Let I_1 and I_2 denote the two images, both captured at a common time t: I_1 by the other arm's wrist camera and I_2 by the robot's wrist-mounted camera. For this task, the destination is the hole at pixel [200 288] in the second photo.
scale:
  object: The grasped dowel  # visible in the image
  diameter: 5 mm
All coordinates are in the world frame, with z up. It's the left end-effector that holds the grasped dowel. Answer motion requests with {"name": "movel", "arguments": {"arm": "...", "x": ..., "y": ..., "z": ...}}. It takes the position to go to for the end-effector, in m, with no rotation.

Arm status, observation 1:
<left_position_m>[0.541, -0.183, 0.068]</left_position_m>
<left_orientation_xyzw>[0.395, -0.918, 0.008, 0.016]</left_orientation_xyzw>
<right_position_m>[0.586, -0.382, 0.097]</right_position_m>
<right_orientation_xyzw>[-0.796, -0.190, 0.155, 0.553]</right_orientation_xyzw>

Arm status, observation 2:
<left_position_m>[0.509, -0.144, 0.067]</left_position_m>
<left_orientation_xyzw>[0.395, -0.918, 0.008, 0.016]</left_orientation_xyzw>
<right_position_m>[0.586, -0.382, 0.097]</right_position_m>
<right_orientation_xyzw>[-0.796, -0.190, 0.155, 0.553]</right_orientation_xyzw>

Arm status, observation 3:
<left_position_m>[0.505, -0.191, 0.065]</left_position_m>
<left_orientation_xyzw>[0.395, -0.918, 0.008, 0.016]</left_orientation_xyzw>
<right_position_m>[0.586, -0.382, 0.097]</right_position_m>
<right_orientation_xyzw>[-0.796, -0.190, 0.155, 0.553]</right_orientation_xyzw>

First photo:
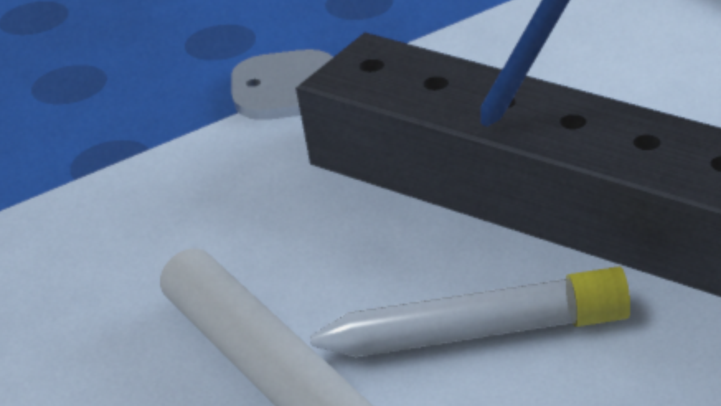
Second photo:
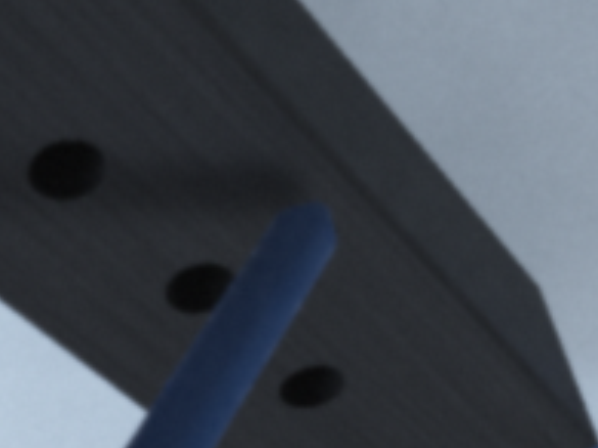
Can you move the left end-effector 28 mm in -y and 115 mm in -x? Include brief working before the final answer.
Now at [0.505, -0.191, 0.065]
Move by [-0.115, -0.028, 0.000]
x: 0.505 - 0.115 = 0.390
y: -0.191 - 0.028 = -0.219
z: 0.065 + 0.000 = 0.065
=> {"name": "movel", "arguments": {"arm": "left", "x": 0.390, "y": -0.219, "z": 0.065}}
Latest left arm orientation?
[0.395, -0.918, 0.008, 0.016]
